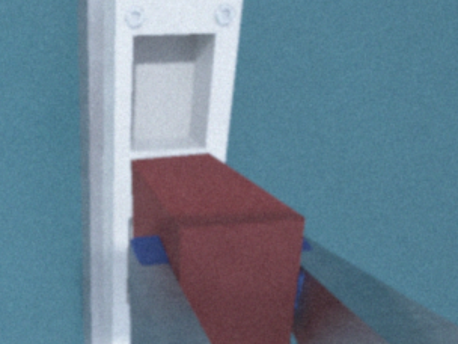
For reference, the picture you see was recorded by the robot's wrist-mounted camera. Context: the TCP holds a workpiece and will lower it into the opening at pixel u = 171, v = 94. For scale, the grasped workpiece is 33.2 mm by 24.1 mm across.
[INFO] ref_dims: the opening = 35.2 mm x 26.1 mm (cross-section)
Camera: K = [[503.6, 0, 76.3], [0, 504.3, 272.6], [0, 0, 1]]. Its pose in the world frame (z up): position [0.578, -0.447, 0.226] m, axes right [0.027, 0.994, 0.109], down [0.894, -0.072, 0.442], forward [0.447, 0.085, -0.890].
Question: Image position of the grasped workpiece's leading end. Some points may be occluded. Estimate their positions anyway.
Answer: [169, 207]
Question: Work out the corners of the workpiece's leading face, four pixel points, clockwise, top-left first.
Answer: [131, 160], [206, 153], [203, 251], [134, 257]
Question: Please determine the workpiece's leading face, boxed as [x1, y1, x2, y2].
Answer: [131, 153, 206, 257]
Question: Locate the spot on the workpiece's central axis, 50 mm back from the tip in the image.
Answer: [217, 272]
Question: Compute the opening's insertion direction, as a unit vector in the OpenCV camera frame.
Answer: [-0.11, -0.44, 0.89]
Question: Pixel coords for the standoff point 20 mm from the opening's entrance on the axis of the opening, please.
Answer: [190, 103]
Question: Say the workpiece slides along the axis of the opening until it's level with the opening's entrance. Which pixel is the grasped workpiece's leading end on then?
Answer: [156, 192]
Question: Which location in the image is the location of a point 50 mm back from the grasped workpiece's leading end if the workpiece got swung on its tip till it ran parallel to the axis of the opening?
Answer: [228, 278]
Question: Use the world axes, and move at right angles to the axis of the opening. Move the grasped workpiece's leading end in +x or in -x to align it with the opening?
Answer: -x
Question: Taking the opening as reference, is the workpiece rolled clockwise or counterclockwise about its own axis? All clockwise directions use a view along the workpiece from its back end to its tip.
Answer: counterclockwise
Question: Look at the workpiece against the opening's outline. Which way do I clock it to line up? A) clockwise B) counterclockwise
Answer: A
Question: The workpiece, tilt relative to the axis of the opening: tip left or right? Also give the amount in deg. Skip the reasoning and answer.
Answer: right, 3°
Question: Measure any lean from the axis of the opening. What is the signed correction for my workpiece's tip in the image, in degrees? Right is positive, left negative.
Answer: -3°
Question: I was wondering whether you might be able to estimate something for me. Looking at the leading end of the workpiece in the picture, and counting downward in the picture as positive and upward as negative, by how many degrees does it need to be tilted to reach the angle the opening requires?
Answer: -2°
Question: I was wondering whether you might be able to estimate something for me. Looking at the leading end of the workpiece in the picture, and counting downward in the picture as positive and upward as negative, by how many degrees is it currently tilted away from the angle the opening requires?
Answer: +2°
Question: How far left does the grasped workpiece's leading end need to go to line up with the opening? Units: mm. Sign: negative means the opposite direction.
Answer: -2.5
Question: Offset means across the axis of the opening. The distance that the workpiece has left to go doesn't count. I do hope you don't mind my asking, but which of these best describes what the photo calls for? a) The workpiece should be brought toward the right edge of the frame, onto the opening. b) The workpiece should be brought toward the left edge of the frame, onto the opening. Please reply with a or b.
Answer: a
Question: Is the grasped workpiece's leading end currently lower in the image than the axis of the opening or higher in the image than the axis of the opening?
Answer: lower
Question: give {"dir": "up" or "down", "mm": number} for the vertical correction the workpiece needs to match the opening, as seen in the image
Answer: {"dir": "up", "mm": 32.3}
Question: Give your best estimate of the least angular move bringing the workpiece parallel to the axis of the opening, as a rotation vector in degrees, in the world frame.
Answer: [-3, 2, 0]
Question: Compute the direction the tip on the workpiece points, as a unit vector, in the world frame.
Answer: [0.04, 0.06, -1.00]
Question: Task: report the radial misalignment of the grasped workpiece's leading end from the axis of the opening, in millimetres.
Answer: 32.4 mm
